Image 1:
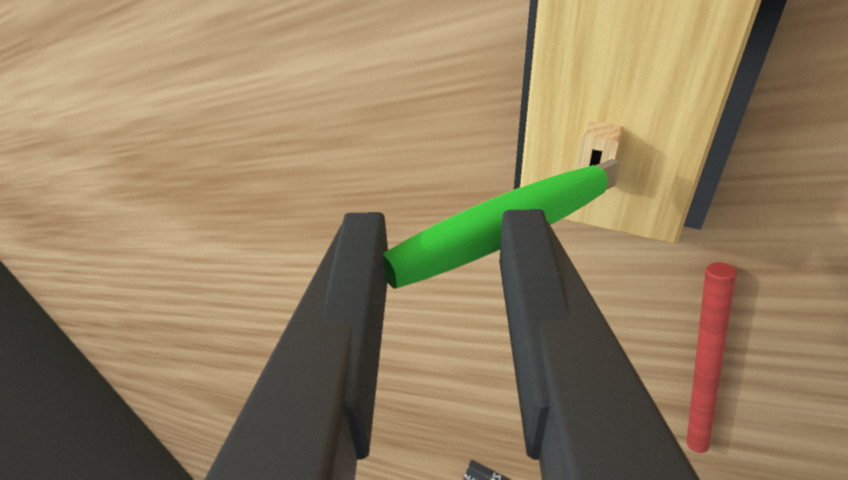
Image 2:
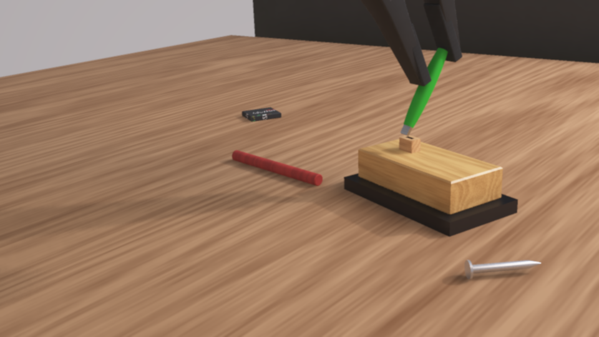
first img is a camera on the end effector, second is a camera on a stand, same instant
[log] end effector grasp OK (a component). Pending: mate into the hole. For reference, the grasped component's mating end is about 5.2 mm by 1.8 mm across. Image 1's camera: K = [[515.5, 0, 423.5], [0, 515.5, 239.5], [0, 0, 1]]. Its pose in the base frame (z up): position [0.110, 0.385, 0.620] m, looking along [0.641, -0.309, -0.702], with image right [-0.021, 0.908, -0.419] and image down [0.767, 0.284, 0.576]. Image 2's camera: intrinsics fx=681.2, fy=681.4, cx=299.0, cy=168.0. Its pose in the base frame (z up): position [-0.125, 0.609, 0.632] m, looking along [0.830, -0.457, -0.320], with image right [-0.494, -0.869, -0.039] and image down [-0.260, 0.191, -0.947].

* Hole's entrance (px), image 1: (595, 162)
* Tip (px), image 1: (614, 172)
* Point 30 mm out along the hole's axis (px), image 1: (560, 249)
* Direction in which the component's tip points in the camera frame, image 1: [0.84, -0.35, 0.42]
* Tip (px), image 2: (404, 134)
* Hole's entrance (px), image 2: (409, 137)
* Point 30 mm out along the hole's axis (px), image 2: (410, 84)
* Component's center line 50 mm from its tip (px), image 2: (442, 51)
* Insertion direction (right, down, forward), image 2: [0.04, 0.95, 0.32]
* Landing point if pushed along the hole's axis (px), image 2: (404, 139)
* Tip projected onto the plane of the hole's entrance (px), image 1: (616, 165)

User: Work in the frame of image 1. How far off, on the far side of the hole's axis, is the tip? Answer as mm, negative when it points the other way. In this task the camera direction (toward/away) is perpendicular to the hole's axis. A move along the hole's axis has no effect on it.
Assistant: -0.6

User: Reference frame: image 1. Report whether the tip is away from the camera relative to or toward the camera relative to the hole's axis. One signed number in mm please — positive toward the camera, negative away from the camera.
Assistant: 0.6

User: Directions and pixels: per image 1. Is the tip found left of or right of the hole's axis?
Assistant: Right

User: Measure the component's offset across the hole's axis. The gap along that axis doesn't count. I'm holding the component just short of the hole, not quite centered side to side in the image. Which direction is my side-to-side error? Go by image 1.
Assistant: Rightward.

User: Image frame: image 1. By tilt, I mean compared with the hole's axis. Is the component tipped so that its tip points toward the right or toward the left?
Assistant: Its tip points toward the right.

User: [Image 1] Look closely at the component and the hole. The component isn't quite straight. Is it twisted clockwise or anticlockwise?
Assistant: anticlockwise

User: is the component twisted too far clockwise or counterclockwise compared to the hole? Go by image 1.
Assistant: counterclockwise

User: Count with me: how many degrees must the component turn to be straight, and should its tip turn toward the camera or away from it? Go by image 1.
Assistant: 3.5 degrees, away from the camera.

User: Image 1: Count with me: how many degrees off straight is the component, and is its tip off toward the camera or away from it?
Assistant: 3.5 degrees, toward the camera.

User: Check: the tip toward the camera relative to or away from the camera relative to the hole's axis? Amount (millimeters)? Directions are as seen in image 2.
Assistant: Toward, 2.8 mm
